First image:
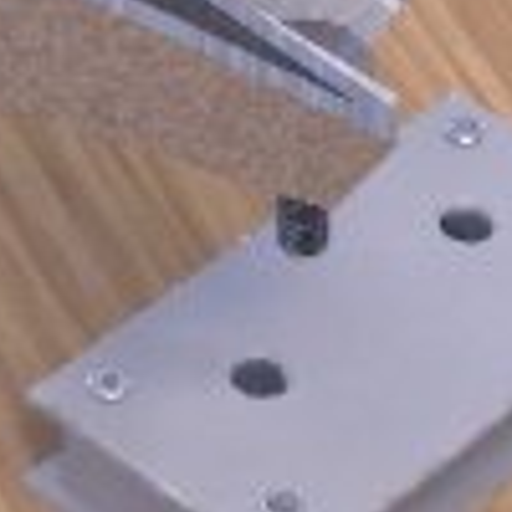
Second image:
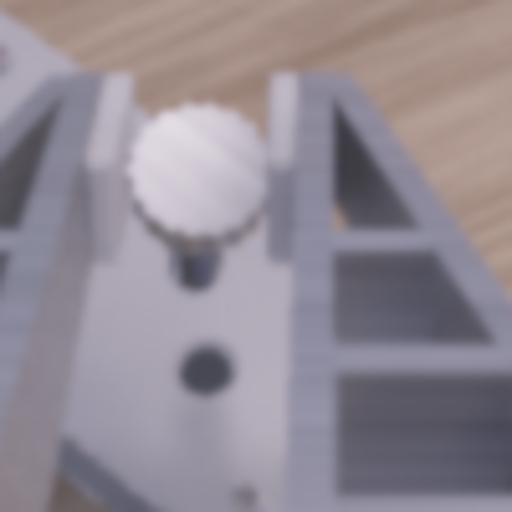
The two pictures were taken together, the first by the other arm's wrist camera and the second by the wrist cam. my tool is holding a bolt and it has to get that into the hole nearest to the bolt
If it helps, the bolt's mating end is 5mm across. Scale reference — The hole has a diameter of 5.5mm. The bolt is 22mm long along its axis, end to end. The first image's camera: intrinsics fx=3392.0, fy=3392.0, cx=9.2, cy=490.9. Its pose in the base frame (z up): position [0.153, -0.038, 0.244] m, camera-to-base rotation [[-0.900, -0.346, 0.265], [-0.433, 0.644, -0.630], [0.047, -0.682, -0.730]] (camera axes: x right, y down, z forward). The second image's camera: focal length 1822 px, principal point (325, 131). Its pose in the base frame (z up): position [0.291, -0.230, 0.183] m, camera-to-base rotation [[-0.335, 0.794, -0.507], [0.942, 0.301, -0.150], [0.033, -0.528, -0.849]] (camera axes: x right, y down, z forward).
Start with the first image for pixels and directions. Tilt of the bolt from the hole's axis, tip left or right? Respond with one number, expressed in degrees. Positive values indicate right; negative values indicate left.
6

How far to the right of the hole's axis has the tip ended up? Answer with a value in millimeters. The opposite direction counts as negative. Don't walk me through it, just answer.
2.3

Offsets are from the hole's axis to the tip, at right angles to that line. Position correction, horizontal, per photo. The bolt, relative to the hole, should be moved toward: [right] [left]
Left
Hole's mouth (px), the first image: (259, 373)
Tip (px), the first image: (303, 241)
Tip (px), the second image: (194, 269)
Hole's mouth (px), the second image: (205, 368)
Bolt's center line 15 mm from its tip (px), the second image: (199, 204)
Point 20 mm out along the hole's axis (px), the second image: (200, 276)
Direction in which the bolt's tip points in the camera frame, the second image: [-0.09, 0.44, 0.89]
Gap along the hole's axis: 16.9 mm
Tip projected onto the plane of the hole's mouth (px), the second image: (199, 346)
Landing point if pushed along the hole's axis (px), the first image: (284, 370)

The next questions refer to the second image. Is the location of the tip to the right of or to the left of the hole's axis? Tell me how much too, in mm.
Left, 0.5 mm
